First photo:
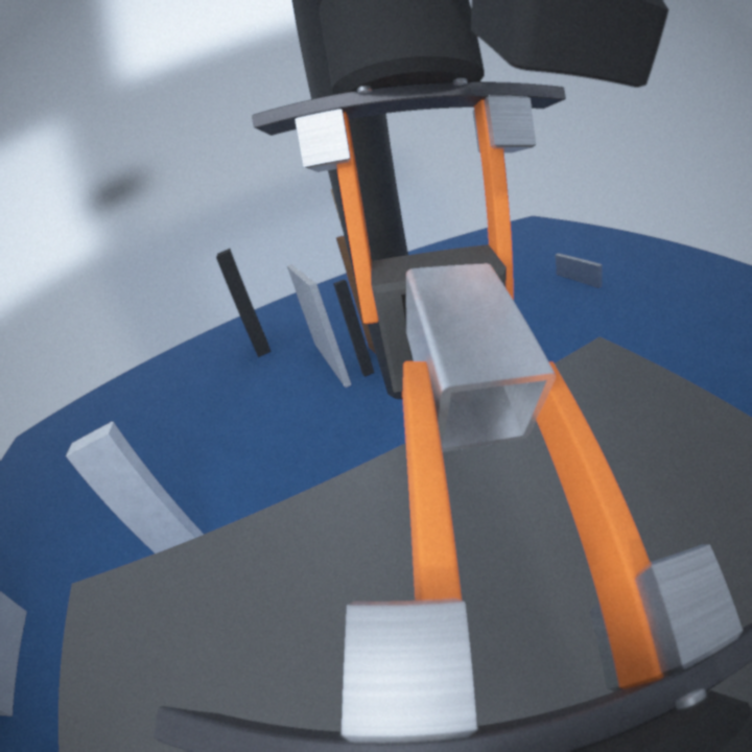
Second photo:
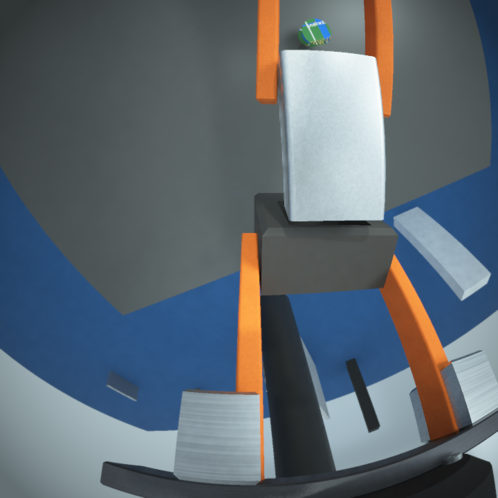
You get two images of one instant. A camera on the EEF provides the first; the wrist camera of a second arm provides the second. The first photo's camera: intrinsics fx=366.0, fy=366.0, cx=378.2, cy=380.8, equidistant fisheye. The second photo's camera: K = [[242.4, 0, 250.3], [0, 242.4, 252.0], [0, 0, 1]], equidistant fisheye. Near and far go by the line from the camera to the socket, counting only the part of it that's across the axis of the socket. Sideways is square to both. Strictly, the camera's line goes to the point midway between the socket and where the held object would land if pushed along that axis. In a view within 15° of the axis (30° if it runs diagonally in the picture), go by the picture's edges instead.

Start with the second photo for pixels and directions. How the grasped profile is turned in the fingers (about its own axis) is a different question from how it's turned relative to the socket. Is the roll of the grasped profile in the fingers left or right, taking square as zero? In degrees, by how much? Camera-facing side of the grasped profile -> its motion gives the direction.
3° right
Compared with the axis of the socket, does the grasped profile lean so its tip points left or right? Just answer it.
right
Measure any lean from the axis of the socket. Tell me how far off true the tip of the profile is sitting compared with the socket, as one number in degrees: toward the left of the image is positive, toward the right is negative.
-5°
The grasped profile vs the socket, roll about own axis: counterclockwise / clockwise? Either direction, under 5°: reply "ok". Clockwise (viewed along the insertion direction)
clockwise
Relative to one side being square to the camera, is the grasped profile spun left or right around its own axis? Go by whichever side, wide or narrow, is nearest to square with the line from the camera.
right
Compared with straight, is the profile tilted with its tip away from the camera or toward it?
It's tilted with its tip toward the camera.
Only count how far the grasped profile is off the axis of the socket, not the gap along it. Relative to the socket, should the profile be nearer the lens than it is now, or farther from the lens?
Farther
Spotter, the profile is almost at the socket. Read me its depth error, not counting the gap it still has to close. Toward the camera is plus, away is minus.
+11 mm
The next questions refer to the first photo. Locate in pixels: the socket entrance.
(446, 323)
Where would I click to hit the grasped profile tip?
(447, 301)
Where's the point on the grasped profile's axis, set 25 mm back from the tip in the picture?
(467, 349)
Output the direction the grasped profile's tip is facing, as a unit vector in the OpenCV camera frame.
[-0.11, -0.75, 0.66]
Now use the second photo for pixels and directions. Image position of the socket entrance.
(320, 211)
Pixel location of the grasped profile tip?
(328, 211)
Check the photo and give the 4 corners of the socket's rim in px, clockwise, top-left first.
(276, 201), (341, 202), (371, 225), (289, 225)
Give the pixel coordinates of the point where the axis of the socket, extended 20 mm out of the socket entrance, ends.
(323, 161)
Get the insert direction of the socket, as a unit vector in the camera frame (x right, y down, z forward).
[0.01, 0.89, 0.45]
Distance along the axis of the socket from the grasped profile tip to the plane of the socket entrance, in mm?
4 mm
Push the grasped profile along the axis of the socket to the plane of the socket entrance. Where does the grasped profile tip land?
(327, 221)
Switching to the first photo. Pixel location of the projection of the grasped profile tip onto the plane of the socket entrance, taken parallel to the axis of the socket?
(445, 296)
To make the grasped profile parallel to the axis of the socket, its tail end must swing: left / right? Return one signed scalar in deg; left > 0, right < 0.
+1
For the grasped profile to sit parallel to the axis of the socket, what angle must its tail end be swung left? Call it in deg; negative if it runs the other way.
+1
